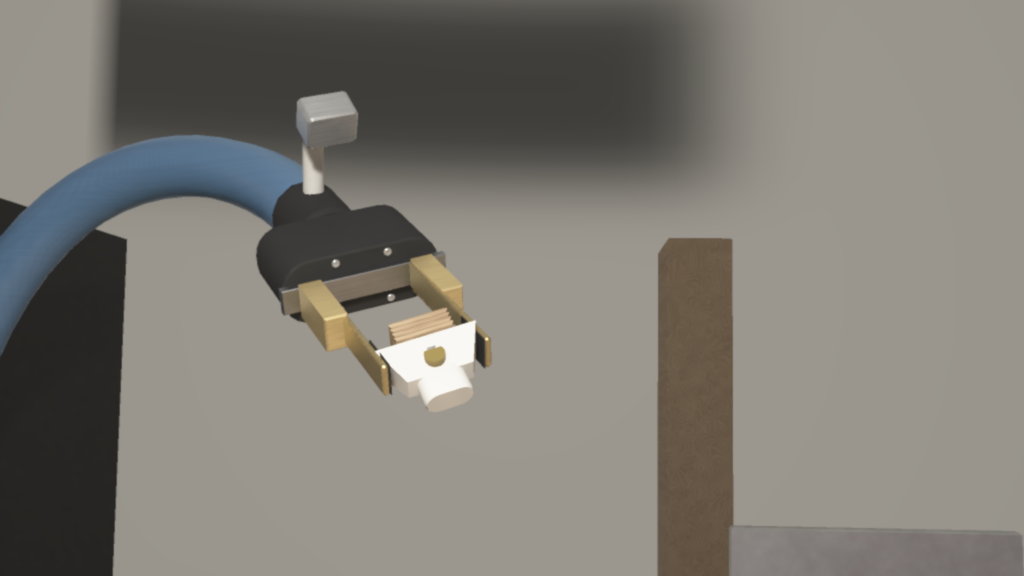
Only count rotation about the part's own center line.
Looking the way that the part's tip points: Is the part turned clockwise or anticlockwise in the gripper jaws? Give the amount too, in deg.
Clockwise, 8.2 degrees
